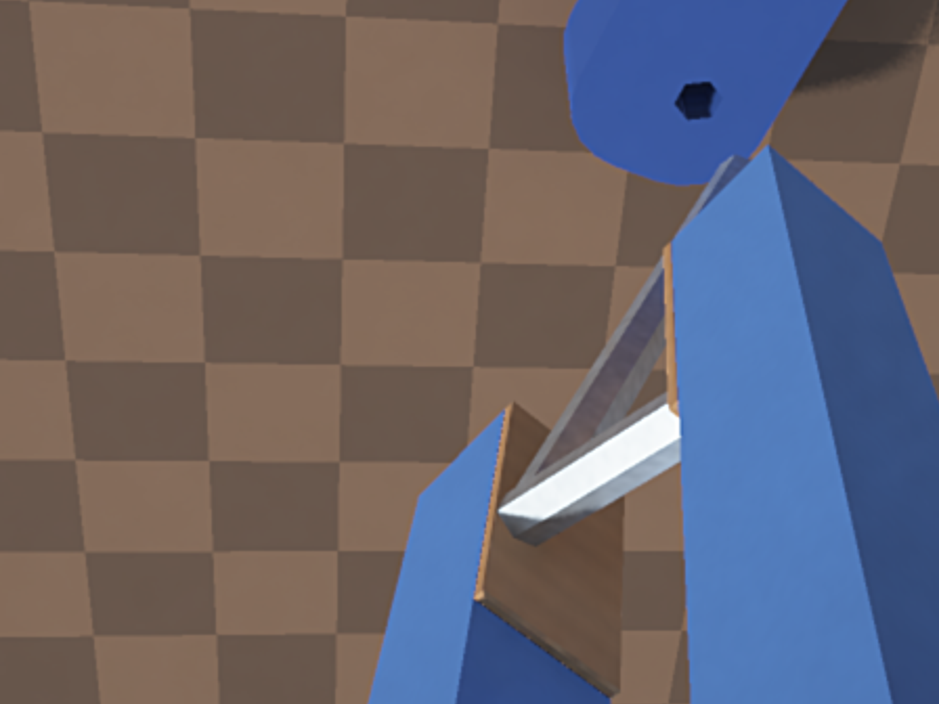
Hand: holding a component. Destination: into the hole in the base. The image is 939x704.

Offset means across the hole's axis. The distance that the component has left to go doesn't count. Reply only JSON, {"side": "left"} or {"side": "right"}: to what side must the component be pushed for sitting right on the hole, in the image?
{"side": "left"}
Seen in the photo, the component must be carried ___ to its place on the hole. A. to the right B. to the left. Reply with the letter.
B
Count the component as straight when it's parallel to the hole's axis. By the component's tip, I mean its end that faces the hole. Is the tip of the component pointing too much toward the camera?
No
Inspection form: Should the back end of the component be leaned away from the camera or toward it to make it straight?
The back end should be leaned 10° away from the camera.
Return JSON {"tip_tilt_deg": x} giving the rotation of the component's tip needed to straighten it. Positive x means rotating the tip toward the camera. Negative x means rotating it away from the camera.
{"tip_tilt_deg": 10}
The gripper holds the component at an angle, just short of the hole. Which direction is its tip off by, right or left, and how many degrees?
Right, 24 degrees
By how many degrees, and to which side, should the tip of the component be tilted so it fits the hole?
24° to the left
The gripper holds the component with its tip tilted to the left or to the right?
The tip is tilted to the right.
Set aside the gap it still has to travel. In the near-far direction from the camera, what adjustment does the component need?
Move it nearer the camera.
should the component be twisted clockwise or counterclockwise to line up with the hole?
counterclockwise
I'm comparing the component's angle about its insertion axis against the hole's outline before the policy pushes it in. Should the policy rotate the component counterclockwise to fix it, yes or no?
Yes.
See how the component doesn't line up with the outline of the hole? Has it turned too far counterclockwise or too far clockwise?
clockwise
